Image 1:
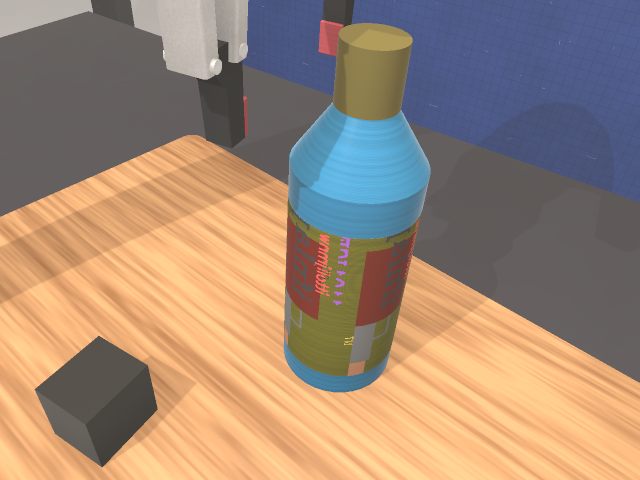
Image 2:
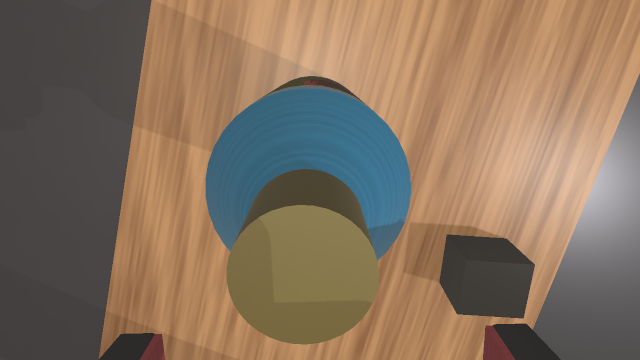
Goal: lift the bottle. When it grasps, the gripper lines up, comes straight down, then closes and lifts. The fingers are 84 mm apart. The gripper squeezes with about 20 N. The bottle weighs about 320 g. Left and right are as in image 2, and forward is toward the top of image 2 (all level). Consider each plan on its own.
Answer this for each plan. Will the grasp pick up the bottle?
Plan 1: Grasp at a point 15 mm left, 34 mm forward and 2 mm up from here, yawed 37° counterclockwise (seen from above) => Yes.
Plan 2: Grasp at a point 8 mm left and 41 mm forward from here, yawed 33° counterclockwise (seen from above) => Yes.
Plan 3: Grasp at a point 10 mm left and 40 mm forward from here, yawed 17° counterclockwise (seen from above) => Yes.
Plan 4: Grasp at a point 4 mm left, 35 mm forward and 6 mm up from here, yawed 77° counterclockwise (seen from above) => Yes.
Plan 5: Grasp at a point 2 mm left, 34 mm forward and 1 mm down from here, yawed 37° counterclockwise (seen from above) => Yes.
